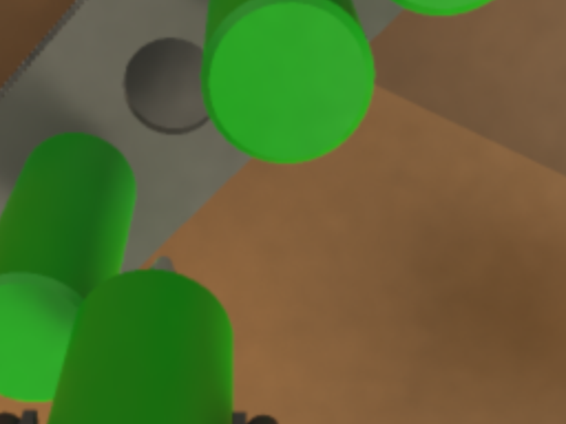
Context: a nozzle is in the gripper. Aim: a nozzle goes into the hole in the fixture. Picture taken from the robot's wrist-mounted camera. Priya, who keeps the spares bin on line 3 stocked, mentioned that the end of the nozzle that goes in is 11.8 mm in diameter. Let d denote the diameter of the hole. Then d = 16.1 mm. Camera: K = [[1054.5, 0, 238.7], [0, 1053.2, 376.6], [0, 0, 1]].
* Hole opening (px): (172, 87)
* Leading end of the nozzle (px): (163, 263)
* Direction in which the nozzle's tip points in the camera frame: [0.00, -0.54, 0.84]
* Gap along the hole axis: 39 mm
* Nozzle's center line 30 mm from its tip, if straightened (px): (147, 379)
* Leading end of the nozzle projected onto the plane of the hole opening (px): (178, 161)
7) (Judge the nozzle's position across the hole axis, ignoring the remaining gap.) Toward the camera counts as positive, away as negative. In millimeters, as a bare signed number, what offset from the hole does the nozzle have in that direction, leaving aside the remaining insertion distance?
-12
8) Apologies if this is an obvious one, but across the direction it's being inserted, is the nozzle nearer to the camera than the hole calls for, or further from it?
further
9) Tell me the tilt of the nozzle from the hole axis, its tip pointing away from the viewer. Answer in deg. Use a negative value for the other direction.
0
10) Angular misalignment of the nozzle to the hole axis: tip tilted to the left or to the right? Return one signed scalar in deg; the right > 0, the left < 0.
0
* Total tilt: 0°
